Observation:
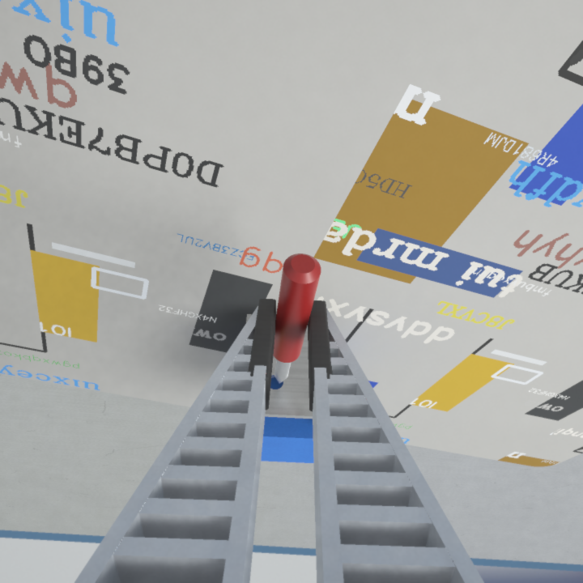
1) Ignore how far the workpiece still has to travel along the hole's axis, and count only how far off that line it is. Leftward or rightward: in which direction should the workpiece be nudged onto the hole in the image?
Leftward
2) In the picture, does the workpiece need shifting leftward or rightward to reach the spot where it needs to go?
It needs shifting leftward.
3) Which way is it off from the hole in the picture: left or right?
Right
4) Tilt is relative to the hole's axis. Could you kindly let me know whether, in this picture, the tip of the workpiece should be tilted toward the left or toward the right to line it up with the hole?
The tip should be tilted toward the right.
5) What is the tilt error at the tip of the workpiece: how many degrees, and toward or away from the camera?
4.8° away from the camera
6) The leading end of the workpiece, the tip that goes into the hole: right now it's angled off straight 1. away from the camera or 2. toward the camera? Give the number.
1
